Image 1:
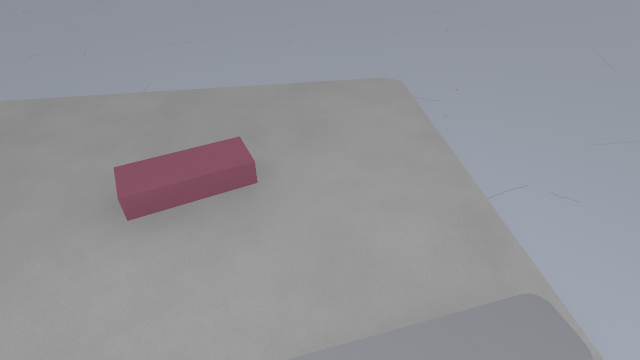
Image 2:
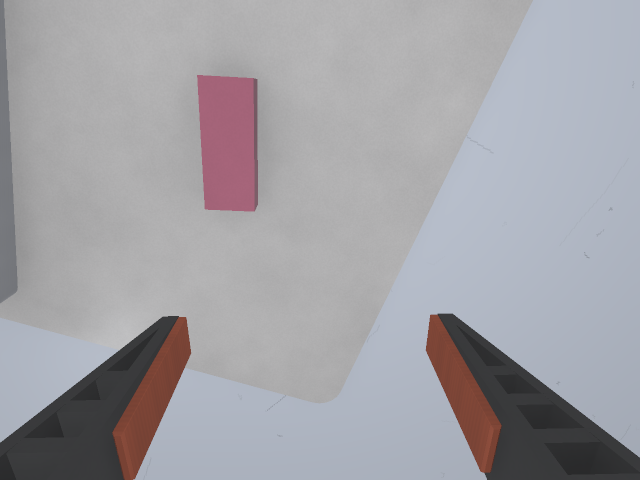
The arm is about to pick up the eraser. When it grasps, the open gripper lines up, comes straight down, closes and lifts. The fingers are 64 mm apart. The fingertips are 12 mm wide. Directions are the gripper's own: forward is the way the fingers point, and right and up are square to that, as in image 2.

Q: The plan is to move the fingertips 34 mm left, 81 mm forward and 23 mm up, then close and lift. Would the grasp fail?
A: No

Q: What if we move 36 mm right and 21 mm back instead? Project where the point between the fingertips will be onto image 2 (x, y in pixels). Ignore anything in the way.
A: (472, 387)

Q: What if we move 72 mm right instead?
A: (573, 330)

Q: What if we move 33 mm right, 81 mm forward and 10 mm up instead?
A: (380, 211)

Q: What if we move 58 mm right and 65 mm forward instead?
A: (443, 243)

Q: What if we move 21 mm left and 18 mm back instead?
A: (217, 380)

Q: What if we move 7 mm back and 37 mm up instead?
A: (308, 209)

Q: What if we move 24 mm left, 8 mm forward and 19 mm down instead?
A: (229, 372)

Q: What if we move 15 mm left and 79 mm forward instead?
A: (277, 233)
